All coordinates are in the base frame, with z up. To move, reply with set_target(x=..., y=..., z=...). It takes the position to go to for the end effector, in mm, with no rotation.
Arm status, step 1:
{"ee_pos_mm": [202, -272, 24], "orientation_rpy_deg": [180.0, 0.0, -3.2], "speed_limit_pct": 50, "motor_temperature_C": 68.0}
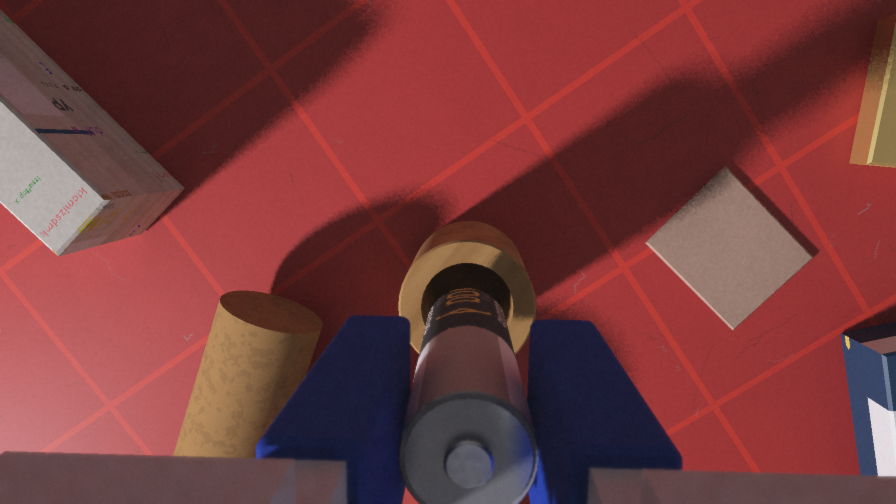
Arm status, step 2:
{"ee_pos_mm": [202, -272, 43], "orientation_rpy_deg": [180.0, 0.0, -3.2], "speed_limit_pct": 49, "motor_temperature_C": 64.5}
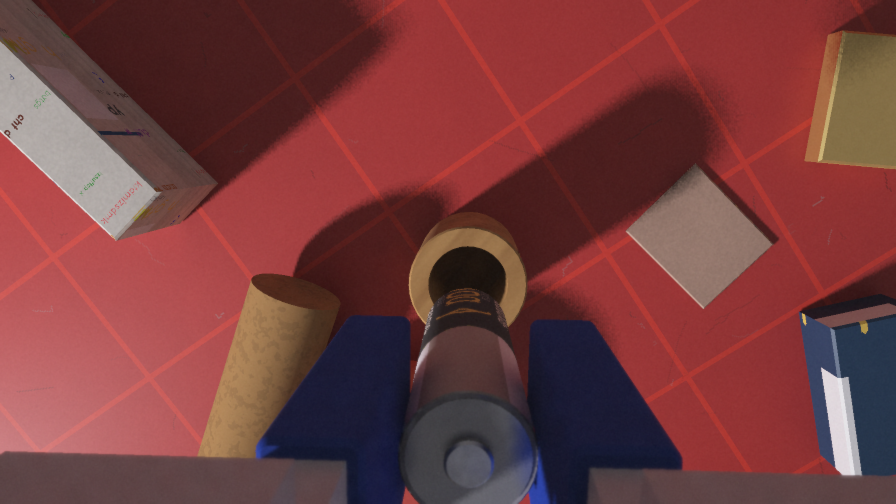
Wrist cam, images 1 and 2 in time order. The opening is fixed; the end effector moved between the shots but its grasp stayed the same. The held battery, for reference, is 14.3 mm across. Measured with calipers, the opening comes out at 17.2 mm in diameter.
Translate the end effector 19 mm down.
set_target(x=202, y=-272, z=24)

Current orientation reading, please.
[180.0, 0.0, -3.2]
